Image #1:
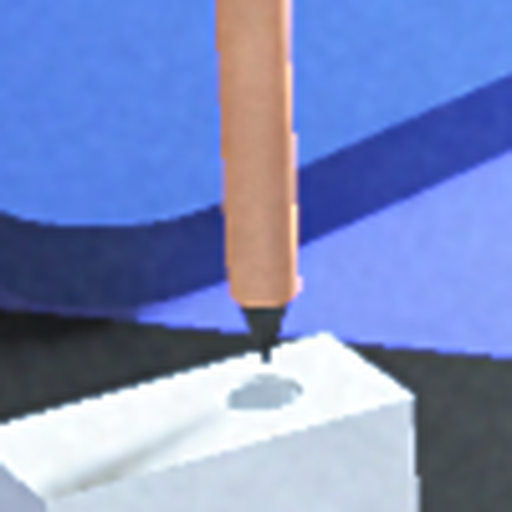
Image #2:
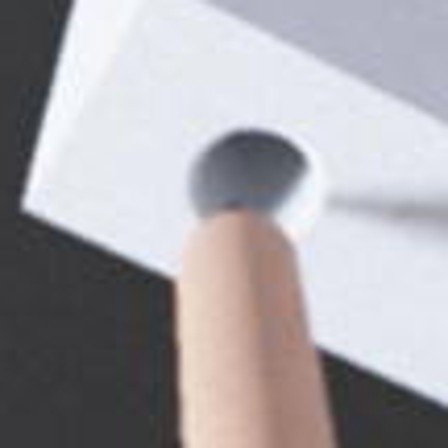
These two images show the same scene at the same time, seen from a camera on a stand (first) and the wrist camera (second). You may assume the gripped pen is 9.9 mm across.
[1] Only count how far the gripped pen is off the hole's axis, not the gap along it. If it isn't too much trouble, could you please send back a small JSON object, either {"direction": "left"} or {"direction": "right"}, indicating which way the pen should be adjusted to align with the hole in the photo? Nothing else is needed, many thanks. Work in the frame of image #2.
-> {"direction": "right"}
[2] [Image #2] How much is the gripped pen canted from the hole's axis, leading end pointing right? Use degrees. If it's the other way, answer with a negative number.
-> -3.9
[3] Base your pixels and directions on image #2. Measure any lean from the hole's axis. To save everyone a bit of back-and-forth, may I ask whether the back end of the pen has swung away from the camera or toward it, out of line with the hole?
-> Toward
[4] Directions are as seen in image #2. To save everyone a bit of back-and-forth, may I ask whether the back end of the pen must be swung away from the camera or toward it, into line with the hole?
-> Away
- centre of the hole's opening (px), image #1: x=260, y=393
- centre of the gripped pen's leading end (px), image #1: x=266, y=364
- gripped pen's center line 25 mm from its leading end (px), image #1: x=259, y=208
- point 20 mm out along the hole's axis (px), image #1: x=250, y=262
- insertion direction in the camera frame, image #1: [0.10, 0.86, 0.49]
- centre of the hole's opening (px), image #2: x=255, y=186
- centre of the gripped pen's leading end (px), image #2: x=232, y=205
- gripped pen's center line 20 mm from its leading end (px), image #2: x=244, y=310
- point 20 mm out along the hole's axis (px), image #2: x=252, y=305
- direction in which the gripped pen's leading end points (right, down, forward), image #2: [-0.10, -0.40, 0.91]
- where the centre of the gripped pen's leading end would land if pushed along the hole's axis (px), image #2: x=233, y=186
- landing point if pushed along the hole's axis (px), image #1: x=267, y=387
